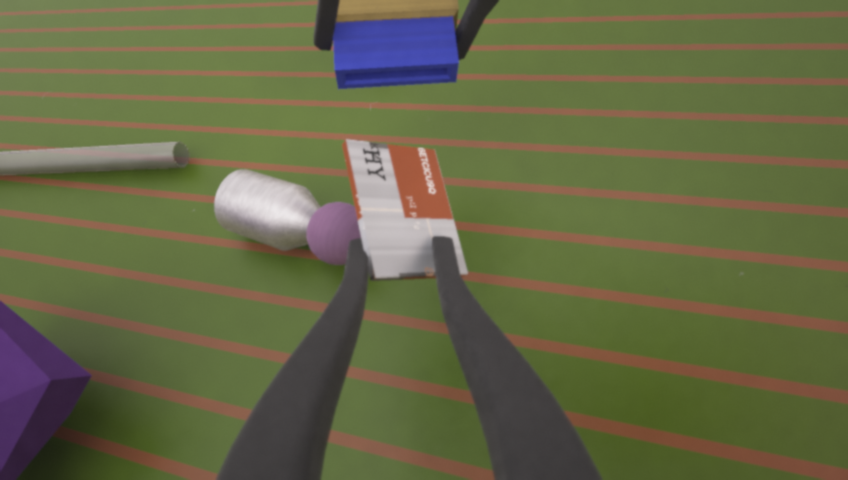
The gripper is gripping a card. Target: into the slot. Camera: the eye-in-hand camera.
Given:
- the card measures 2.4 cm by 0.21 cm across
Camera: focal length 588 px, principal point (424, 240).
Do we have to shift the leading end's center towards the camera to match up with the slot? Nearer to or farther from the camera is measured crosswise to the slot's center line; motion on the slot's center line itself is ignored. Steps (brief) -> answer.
Leading end at (390, 146), slot at (397, 76)
Gap along the axis ≈ 19.9 mm
Pushed straight in, it lands at (384, 73)
Its miss has a component of 3.4 px towards the camera
Scale that way ≈ 2.52 px/mm
Offset = 3.4 / 2.52 = 1.3 mm
=> No

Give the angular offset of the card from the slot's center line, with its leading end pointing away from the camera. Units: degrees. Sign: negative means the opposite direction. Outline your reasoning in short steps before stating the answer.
Leading end at (390, 146)
30 mm back along its center line: (419, 268)
If it were straight, that would be at (400, 271)
The difference has a component of 0.8 px away from the camera
At about 1.41 px/mm, that's 0.8 / 1.41 = 0.6 mm
Its tail end leans asin(0.6 / 30) = 1° that way, so its leading end points towards the camera
=> -1

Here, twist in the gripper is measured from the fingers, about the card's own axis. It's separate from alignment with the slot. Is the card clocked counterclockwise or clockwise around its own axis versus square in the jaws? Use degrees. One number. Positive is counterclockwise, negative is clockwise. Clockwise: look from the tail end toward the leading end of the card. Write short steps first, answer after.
Across its leading end, its midline runs from (343, 141) to (432, 151)
Square in the fingers, that would run from (338, 156) to (441, 136)
So it's rolled about 32° clockwise
=> -32

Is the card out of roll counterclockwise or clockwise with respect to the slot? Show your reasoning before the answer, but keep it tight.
Across its leading end, its midline runs from (343, 141) to (432, 151)
Matched to the slot, that would run from (338, 156) to (441, 136)
So it's rolled about 32° clockwise
=> Clockwise

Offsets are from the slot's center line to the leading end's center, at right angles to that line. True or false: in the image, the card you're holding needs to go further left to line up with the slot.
False

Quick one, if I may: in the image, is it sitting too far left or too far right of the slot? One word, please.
left

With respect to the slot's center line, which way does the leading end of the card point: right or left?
Left

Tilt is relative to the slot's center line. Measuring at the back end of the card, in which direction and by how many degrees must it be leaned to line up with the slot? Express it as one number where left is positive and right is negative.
+8°
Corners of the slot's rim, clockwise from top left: (345, 75), (448, 69), (447, 77), (346, 83)
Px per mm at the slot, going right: 4.1
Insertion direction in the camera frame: [-0.09, -0.93, 0.34]
